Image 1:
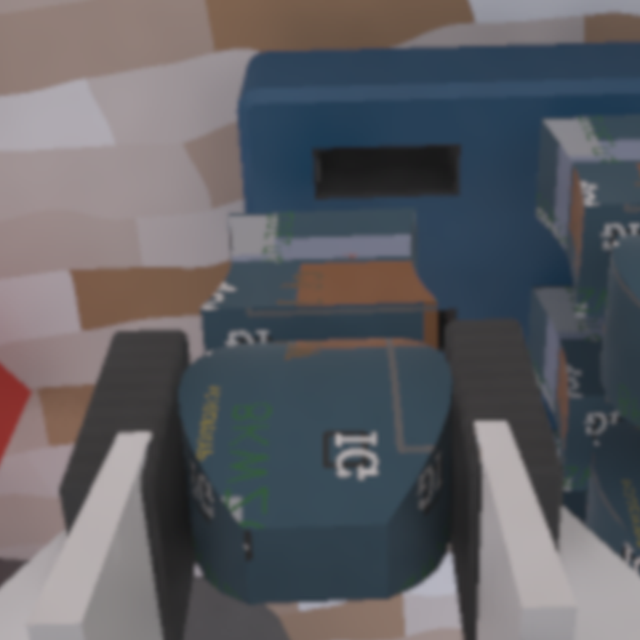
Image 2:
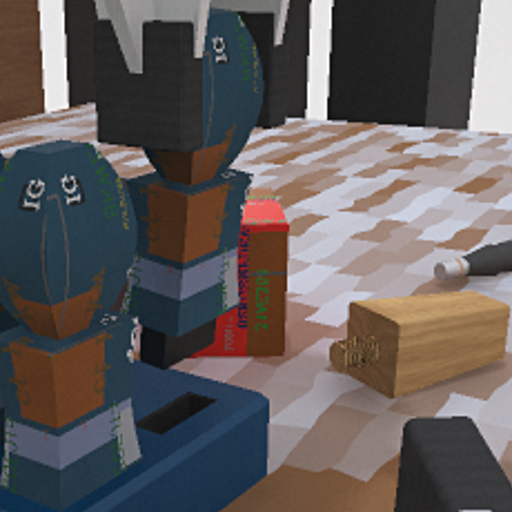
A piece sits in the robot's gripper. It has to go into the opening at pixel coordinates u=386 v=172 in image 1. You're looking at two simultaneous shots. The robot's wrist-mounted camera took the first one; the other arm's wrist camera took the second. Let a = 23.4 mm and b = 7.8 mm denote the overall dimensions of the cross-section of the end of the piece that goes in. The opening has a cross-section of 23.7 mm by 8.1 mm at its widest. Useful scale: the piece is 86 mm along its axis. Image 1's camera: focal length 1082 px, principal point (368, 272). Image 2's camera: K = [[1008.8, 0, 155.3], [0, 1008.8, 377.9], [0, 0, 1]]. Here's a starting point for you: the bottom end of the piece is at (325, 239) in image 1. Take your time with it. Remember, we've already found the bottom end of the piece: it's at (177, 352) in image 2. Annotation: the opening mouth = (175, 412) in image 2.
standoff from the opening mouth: 11.4 mm
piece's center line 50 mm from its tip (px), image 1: (321, 381)
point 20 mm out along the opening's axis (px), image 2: (174, 339)
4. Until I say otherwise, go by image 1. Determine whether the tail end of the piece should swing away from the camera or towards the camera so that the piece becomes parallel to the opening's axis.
away
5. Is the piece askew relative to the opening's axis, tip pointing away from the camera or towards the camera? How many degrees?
away, 5.9°
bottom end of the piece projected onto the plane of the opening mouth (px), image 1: (325, 211)
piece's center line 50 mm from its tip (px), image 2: (192, 166)
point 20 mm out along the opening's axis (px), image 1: (392, 221)
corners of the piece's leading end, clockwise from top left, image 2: (140, 361), (190, 336), (212, 344), (163, 370)
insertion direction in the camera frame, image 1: [-0.03, -0.47, 0.88]
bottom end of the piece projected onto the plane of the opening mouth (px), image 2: (177, 392)
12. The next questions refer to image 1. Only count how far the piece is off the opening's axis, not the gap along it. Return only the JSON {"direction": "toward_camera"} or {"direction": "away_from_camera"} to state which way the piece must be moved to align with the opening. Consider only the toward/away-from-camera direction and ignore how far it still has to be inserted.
{"direction": "toward_camera"}
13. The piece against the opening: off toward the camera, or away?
away
